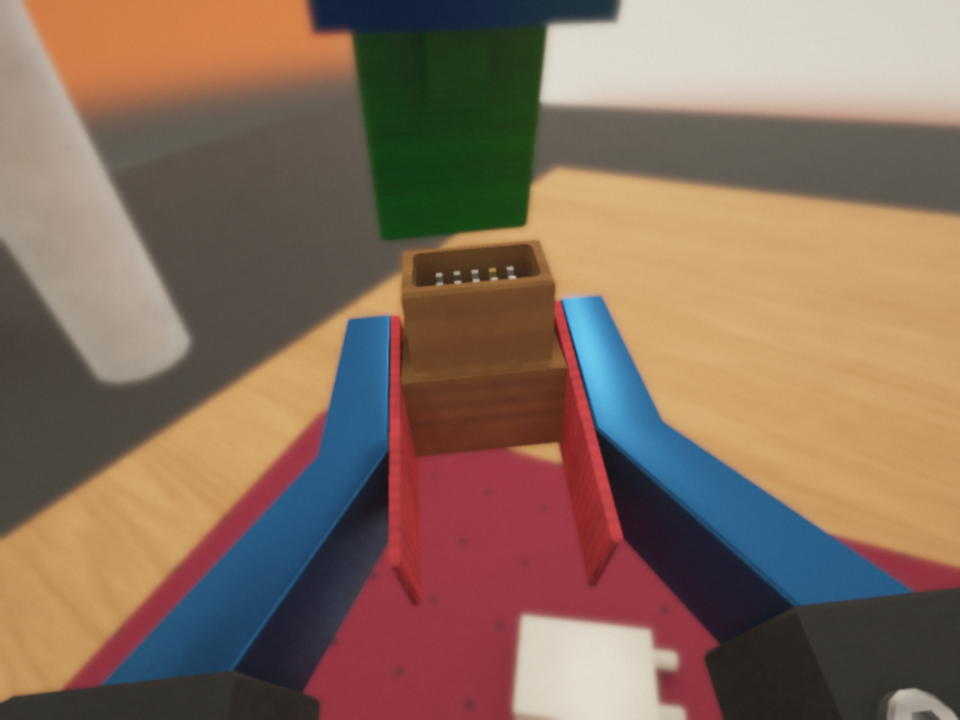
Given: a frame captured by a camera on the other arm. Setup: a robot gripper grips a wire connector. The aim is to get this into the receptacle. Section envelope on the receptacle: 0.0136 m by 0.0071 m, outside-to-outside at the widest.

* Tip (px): [450, 215]
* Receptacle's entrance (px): [474, 264]
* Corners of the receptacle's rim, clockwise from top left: [412, 253], [531, 243], [542, 275], [411, 287]
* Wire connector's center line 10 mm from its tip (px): [447, 100]
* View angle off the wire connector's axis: 57 degrees
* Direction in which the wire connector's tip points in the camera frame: [-0.02, 0.66, 0.75]
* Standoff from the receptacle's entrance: 8.2 mm
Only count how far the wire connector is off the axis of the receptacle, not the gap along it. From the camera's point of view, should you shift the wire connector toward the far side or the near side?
The far side
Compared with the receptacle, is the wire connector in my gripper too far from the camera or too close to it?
It's too close to the camera.
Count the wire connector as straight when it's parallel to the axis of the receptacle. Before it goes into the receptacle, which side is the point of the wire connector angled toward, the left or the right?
It's angled toward the left.
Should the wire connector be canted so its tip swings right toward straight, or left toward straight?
Right
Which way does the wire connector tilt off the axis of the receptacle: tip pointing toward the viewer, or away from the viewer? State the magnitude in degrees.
Away, 8 degrees
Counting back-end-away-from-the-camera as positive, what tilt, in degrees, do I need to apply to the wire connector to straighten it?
8 degrees
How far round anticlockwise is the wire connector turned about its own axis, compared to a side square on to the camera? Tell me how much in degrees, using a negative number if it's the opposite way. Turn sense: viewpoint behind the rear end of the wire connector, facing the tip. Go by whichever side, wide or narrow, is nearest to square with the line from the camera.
9
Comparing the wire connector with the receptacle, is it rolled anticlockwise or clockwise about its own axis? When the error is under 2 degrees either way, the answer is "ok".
Anticlockwise
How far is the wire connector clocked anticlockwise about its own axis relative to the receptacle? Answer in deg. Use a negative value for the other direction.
7
